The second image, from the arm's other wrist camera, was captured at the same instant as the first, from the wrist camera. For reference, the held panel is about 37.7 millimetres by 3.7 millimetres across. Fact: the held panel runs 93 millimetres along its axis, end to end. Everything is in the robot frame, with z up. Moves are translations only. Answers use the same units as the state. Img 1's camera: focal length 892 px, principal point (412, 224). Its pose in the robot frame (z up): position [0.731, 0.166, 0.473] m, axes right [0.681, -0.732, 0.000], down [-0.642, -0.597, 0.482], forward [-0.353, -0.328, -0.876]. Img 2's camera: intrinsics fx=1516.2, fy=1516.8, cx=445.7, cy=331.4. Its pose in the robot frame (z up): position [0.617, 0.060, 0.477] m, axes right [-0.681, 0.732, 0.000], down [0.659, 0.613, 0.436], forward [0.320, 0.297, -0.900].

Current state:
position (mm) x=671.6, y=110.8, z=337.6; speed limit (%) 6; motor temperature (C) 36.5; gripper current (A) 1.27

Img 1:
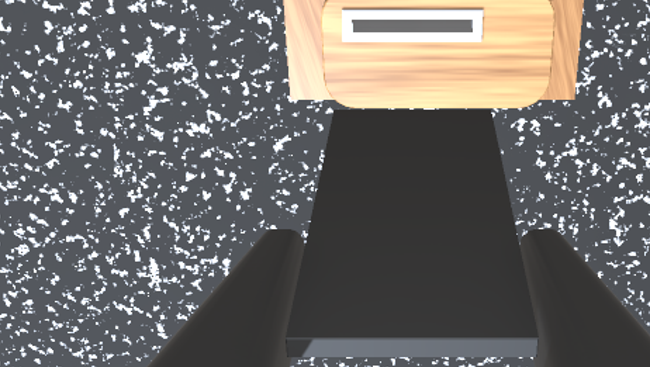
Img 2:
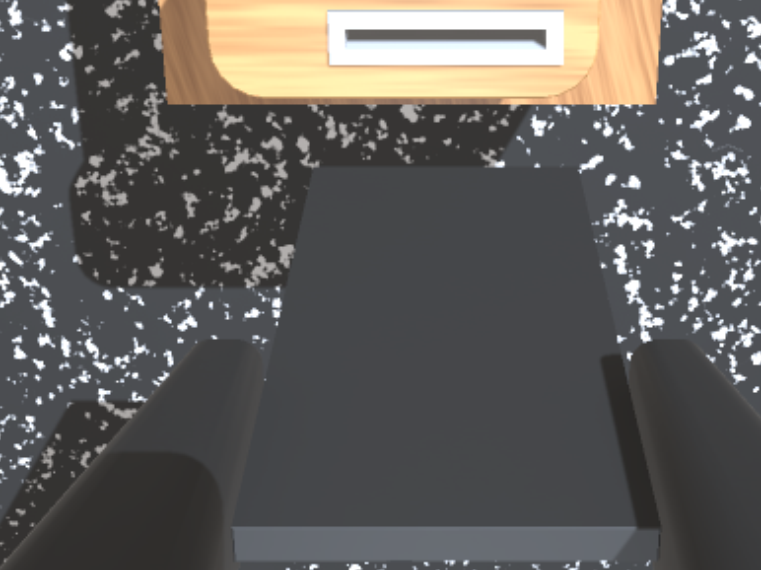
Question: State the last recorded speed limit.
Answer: 6%
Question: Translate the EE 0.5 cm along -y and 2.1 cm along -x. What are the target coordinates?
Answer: x=650.6, y=105.8, z=337.6
